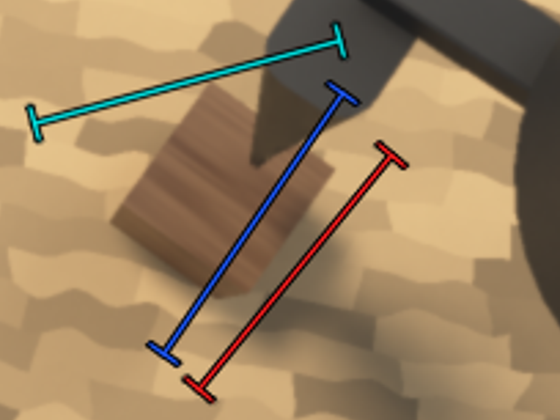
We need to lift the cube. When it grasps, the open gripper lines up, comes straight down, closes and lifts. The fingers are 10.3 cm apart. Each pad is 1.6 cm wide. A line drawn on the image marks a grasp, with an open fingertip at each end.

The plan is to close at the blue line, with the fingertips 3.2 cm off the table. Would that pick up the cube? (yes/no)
yes
